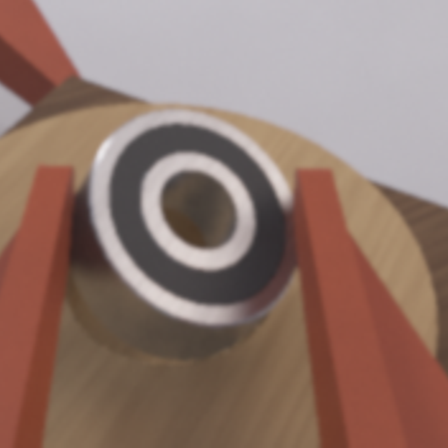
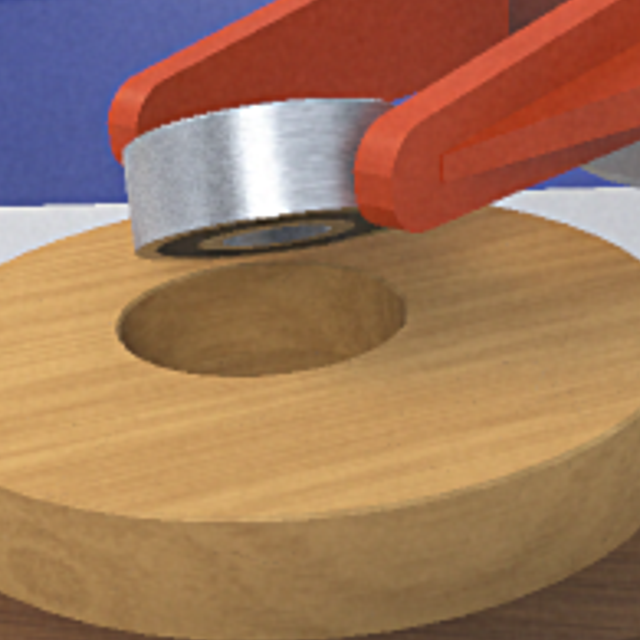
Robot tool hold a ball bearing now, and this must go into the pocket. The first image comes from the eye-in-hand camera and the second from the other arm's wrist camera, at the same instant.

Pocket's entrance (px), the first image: (170, 272)
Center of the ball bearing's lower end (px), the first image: (169, 246)
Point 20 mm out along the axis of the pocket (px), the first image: (171, 168)
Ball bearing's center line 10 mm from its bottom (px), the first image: (194, 214)
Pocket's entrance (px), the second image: (261, 314)
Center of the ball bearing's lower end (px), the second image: (276, 235)
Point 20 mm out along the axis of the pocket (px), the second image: (247, 145)
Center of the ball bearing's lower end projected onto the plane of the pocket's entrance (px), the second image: (281, 304)
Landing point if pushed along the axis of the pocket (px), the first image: (169, 290)
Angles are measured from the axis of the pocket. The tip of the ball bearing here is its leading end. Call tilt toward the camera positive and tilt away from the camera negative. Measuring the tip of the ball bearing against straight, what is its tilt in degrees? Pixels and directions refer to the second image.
+28.1°
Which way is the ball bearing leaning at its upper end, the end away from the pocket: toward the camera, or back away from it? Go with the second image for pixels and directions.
Back away from it
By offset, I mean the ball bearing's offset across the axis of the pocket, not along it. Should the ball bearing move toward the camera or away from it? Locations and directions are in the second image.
toward
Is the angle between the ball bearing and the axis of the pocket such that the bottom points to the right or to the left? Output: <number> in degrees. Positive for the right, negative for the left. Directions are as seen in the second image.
3.1
